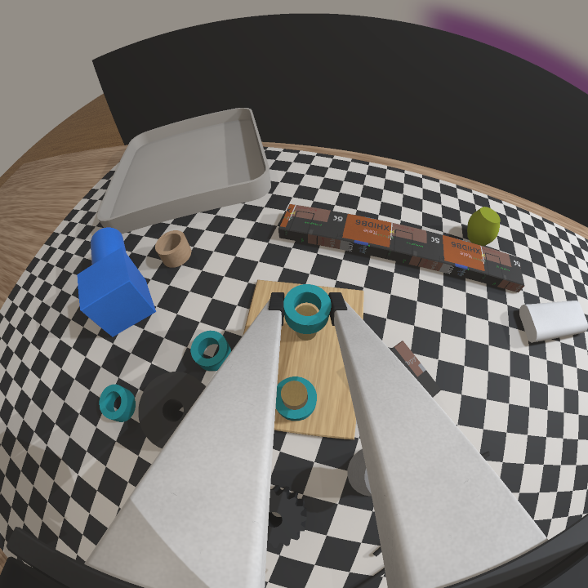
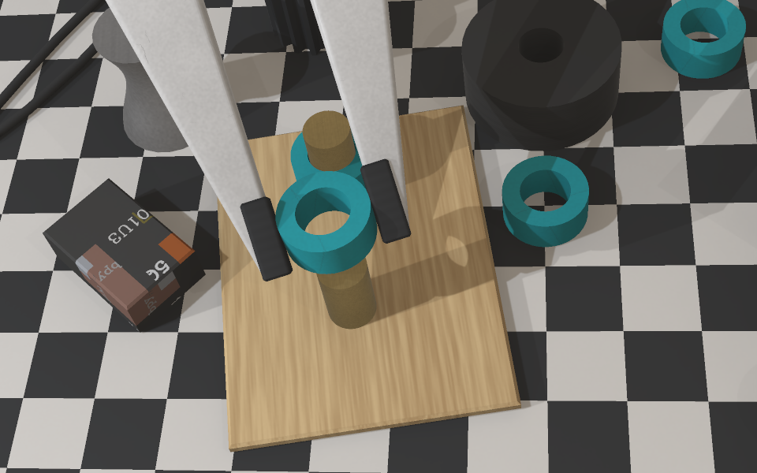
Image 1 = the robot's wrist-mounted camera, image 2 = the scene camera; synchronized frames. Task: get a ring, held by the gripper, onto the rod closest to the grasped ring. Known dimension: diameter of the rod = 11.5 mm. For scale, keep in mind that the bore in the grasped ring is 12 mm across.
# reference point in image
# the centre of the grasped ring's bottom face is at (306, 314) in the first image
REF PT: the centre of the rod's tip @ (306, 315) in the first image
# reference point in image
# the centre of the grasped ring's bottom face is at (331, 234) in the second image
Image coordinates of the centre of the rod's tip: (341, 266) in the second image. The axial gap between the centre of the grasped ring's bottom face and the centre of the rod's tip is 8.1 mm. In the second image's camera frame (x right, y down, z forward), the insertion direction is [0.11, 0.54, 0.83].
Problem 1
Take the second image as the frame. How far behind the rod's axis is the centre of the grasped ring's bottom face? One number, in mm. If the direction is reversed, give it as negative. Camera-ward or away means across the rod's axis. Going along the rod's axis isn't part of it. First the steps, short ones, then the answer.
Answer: The second image: bottom at (331, 234), rod at (341, 266)
The first image: bottom at (306, 314), rod at (306, 315)
Let g be the gap along the axis, d the offset away from the second image's camera, and s the offset to the right in the second image
s ≈ -0.3 mm
In the second image it looks 7.5 mm out along the axis: 0.54 g + 0.84 d = 7.5
In the first image it looks 0.5 mm out along the axis: 0.47 g - 0.88 d + 0.01 s = 0.5
Solving: g = 8.1 mm, d = 3.7 mm
Answer: 3.7

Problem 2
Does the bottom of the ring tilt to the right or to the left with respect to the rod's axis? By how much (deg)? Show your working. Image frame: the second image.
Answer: Bottom at (331, 234)
10 mm back along its center line: (322, 208)
If it were straight, that would be at (324, 208)
The difference has a component of 2.0 px to the left
At about 4.75 px/mm, that's 2.0 / 4.75 = 0.4 mm
Its back end leans asin(0.4 / 10) = 2° that way, so its bottom points to the right
Answer: Right, 2 degrees

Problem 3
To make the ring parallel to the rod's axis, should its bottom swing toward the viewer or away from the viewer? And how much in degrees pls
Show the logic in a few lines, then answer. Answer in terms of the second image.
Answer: Bottom at (331, 234)
10 mm back along its center line: (322, 208)
If it were straight, that would be at (324, 208)
The difference has a component of 0.0 px toward the viewer
At about 3.88 px/mm, that's 0.0 / 3.88 = 0.0 mm
Its back end leans asin(0.0 / 10) = 0° that way
Answer: 0 degrees

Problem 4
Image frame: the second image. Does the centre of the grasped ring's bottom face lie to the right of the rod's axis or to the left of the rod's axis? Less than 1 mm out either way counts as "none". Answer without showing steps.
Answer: none

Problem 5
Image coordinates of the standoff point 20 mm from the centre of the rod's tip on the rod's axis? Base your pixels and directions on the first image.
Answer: (305, 293)

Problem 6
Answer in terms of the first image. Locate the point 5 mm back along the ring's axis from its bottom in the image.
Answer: (307, 308)

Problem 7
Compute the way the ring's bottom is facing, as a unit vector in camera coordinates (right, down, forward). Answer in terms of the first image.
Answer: [0.00, 0.53, 0.85]

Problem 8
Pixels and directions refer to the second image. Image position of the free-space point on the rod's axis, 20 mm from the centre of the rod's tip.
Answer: (327, 216)

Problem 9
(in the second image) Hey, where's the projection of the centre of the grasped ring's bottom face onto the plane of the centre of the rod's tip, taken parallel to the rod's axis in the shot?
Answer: (336, 253)

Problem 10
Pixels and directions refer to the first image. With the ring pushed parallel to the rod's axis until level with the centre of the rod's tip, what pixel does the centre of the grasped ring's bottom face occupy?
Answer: (306, 321)

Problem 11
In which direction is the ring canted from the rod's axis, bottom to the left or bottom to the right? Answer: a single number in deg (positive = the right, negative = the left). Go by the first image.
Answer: -2

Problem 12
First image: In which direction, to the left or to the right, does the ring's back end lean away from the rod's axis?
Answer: Right
